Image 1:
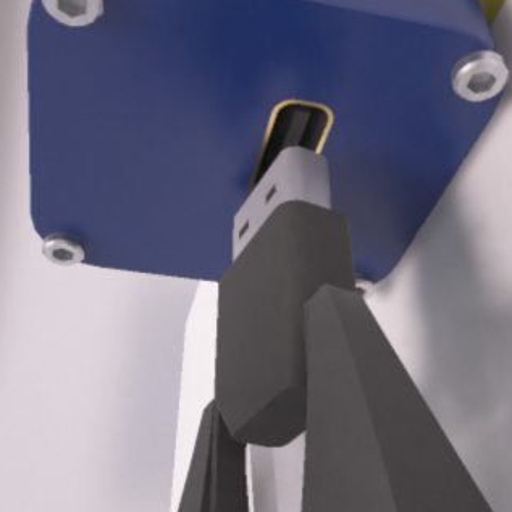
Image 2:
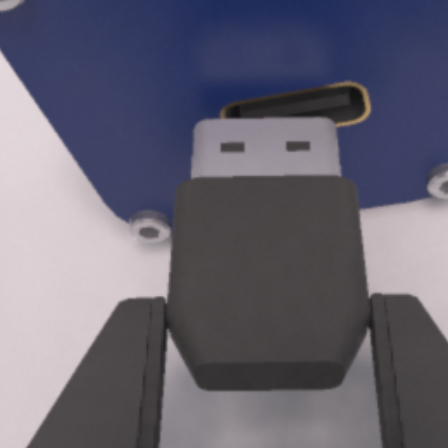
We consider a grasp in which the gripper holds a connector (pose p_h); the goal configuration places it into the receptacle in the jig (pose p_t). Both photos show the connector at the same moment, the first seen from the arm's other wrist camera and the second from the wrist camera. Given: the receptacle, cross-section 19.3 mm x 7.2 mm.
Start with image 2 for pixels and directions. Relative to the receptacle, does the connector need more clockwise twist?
No.

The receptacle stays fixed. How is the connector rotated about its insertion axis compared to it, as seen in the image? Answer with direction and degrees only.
clockwise 13 degrees

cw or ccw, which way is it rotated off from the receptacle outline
cw

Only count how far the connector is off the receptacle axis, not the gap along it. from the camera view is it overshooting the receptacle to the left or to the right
to the left

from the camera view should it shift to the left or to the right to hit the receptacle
to the right
